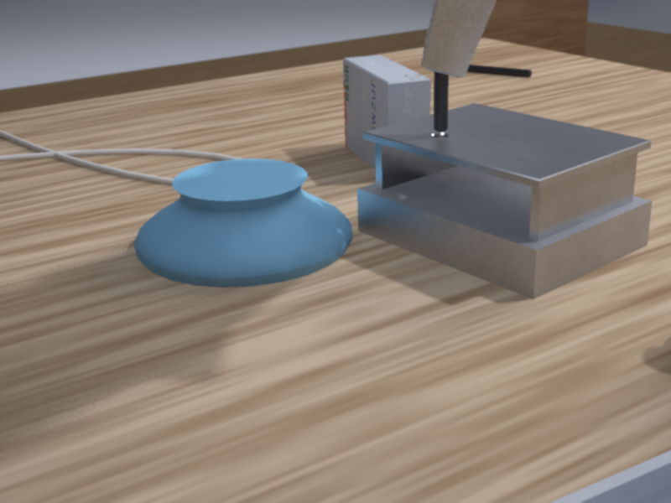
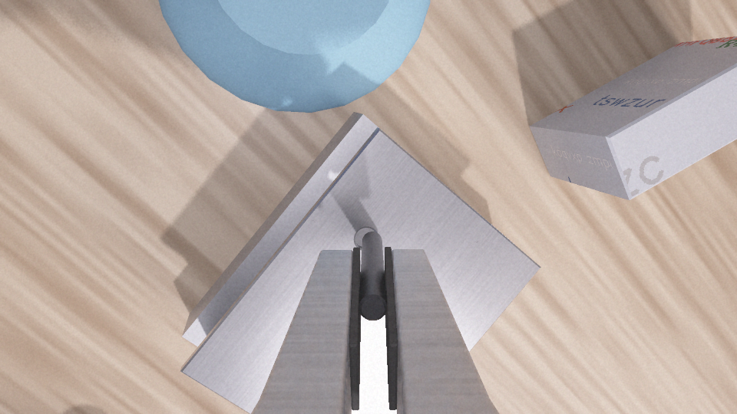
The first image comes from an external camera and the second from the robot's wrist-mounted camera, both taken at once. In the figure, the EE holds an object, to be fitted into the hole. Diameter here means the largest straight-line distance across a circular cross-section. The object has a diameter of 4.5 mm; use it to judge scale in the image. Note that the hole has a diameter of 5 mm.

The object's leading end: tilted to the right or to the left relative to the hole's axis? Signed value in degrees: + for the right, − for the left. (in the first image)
0
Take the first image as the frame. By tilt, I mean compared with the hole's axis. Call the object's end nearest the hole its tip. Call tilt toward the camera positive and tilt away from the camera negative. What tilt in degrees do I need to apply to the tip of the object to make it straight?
+11°
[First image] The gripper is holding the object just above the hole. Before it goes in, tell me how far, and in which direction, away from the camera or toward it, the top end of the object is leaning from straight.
11 degrees, toward the camera
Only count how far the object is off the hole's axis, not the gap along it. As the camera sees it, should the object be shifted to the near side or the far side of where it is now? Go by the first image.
the near side
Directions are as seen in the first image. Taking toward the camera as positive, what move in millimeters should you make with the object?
1 mm
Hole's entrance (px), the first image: (440,135)
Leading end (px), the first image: (440,129)
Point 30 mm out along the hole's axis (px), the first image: (441,38)
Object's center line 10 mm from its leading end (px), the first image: (441,100)
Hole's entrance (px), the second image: (366,238)
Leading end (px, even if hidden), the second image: (372,240)
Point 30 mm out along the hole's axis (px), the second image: (397,283)
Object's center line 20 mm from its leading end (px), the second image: (372,269)
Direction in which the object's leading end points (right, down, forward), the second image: [0.00, -0.22, 0.98]
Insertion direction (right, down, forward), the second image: [-0.18, -0.21, 0.96]
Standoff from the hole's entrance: 2 mm
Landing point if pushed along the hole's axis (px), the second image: (370,238)
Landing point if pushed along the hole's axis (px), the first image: (440,134)
